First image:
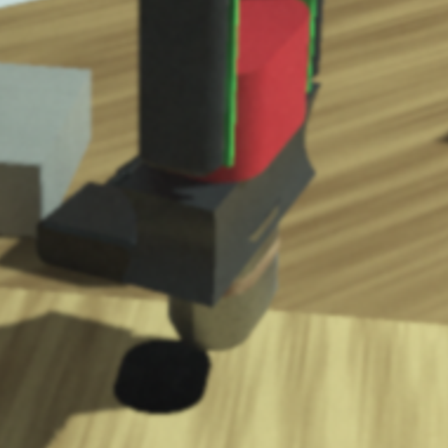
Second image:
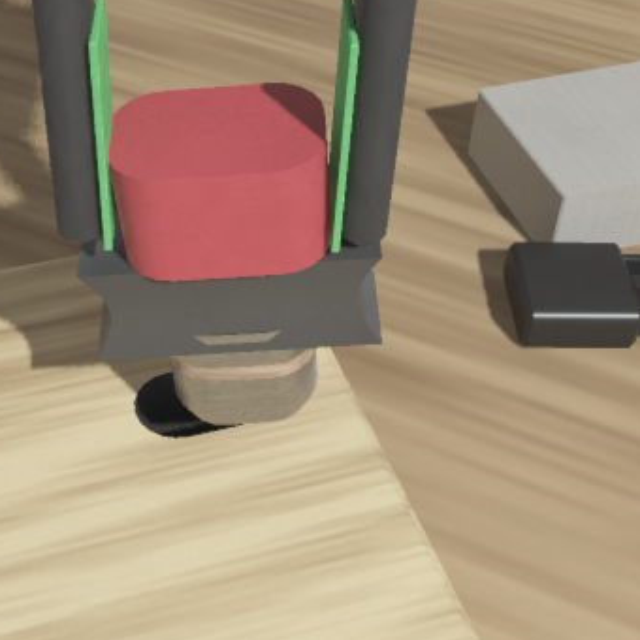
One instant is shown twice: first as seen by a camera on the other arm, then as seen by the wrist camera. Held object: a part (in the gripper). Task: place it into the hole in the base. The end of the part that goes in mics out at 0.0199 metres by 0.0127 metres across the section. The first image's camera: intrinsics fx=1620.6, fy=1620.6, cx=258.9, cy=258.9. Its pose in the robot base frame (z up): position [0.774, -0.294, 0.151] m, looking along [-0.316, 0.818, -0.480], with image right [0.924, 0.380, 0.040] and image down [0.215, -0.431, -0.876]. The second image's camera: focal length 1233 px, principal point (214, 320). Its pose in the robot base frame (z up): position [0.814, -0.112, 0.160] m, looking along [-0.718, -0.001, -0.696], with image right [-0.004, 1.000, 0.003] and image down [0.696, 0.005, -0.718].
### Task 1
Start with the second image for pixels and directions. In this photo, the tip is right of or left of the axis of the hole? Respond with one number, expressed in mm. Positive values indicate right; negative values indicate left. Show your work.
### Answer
Tip at (247, 393), hole at (202, 398)
Gap along the axis ≈ 8.0 mm
Pushed straight in, it lands at (246, 431)
Its miss has a component of 44.9 px right
Scale that way ≈ 6.79 px/mm
Offset = 44.9 / 6.79 = 6.6 mm
=> 6.6
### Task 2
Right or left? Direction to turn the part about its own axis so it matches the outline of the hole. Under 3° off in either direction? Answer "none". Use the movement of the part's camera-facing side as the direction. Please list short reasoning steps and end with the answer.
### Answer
Across its tip, its midline runs from (188, 397) to (307, 390)
Matched to the hole, that would run from (191, 410) to (303, 377)
So it's rolled about 17° left
=> Right
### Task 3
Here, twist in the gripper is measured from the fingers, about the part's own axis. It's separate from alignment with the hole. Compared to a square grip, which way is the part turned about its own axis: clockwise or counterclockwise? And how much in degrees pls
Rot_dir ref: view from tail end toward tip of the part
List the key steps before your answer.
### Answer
Across its tip, its midline runs from (188, 397) to (307, 390)
Square in the fingers, that would run from (188, 397) to (307, 390)
So it's rolled about 0°
=> 0°
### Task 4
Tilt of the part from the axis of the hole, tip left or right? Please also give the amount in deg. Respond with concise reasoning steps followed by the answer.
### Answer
Tip at (247, 393)
30 mm back along its center line: (228, 235)
If it were straight, that would be at (253, 230)
The difference has a component of 24.4 px left
At about 8.08 px/mm, that's 24.4 / 8.08 = 3.0 mm
Its tail end leans asin(3.0 / 30) = 6° that way, so its tip points right
=> Right, 6°
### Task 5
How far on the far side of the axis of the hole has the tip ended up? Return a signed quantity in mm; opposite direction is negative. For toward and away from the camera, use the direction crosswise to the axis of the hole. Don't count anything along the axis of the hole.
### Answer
-6.2
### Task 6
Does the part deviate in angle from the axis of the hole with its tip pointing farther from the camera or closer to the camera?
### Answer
Farther
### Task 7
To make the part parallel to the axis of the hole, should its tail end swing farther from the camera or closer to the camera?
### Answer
Farther
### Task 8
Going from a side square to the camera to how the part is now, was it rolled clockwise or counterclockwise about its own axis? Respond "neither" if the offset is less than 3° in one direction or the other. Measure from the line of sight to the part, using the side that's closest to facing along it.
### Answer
Clockwise
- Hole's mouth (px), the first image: (163, 375)
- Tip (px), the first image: (222, 316)
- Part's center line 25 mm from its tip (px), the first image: (225, 169)
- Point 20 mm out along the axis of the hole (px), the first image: (164, 254)
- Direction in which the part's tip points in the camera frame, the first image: [-0.03, 0.82, 0.57]
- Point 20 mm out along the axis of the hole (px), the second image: (201, 301)
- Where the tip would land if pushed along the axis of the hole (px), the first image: (220, 363)
